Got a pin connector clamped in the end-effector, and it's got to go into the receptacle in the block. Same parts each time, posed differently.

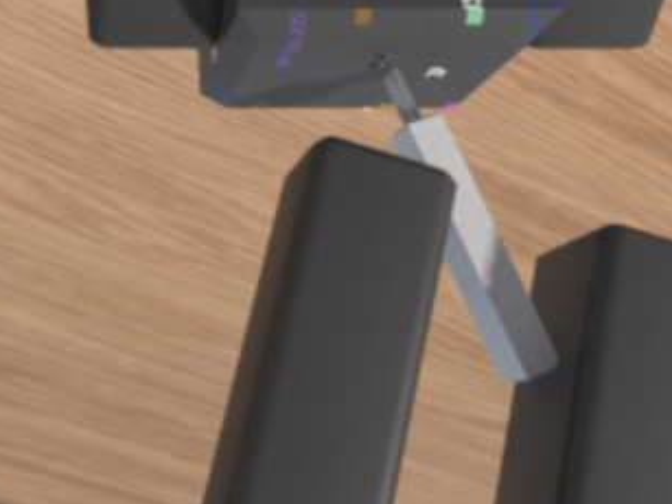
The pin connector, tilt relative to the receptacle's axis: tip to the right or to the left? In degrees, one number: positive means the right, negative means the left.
-18

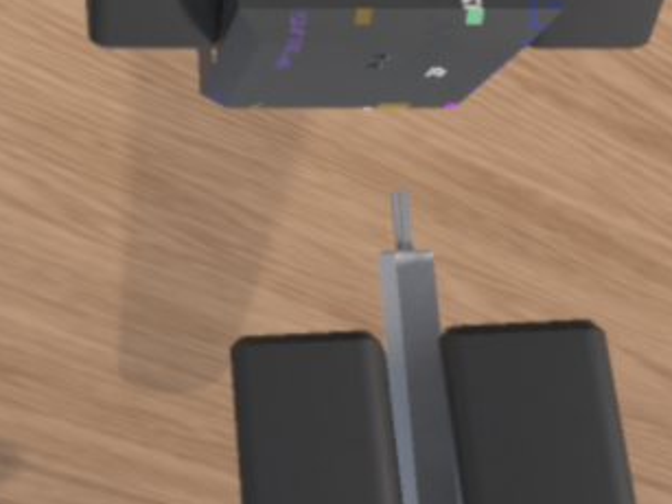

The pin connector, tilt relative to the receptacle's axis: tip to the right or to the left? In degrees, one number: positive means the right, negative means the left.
1

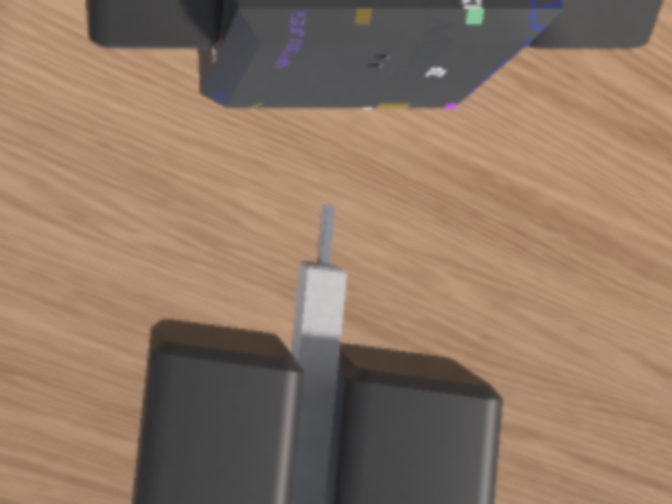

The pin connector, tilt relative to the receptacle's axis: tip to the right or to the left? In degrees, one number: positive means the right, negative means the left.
11

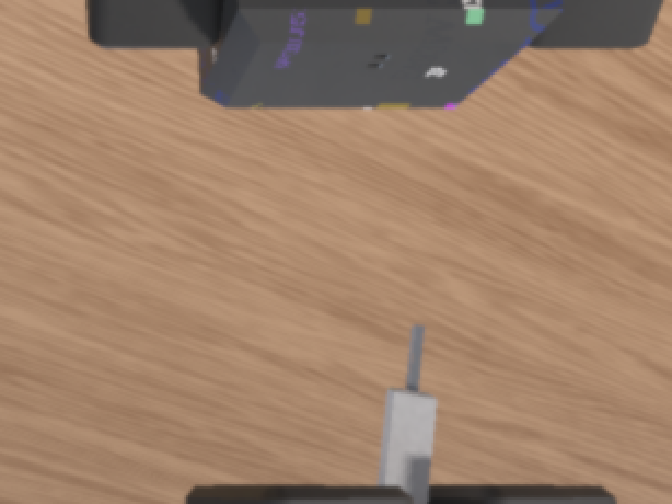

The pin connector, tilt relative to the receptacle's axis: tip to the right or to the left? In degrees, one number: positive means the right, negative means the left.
12

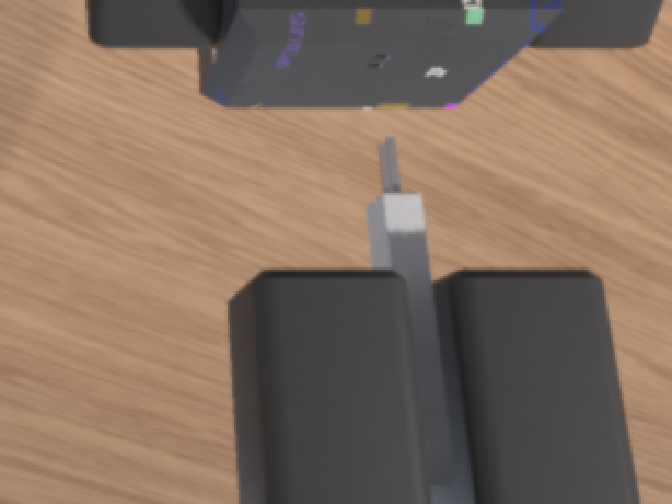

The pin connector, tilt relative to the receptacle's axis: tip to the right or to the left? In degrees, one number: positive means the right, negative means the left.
0

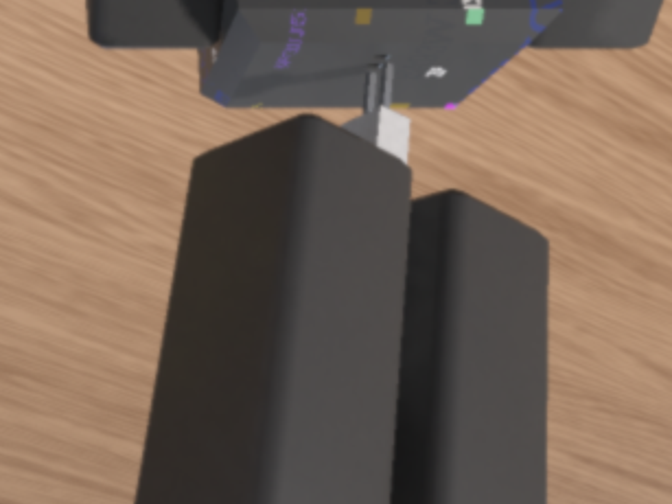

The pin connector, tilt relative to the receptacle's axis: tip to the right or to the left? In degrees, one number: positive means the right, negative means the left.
10

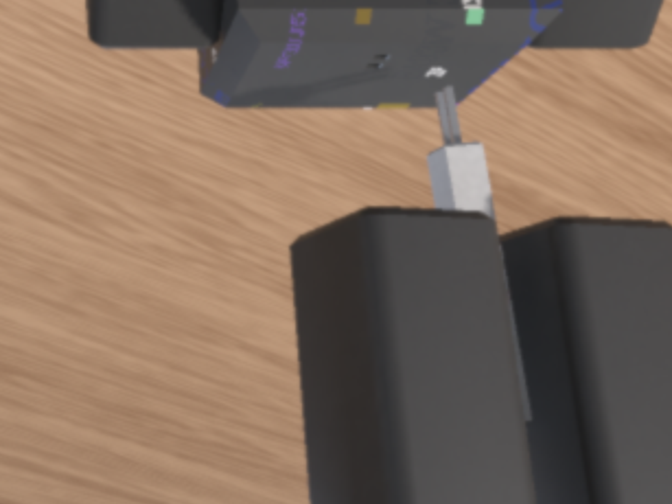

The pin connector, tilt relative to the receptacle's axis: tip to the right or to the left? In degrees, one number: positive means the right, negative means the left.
-2
